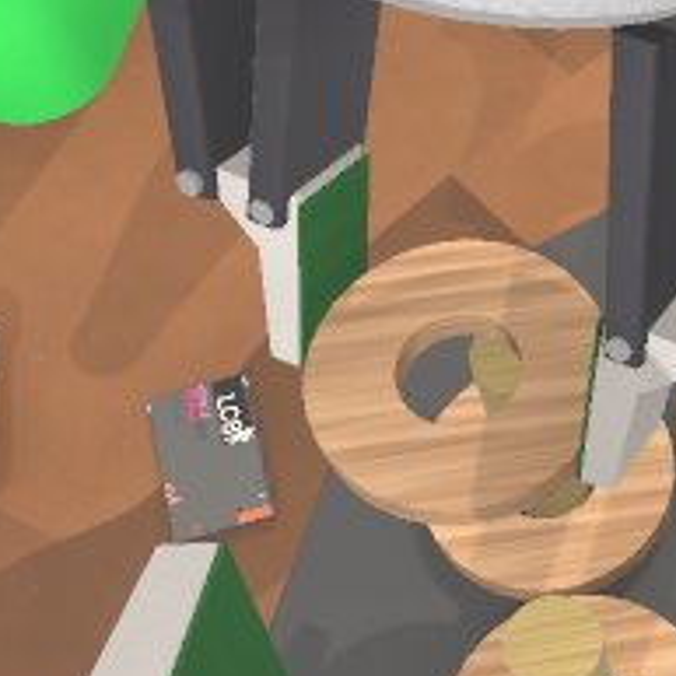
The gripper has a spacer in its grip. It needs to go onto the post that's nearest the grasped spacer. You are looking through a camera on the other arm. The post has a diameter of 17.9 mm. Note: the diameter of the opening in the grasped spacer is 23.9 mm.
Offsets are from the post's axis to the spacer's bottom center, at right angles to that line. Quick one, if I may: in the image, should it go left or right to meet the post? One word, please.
right

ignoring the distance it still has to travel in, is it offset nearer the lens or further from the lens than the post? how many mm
nearer the lens, 5.1 mm
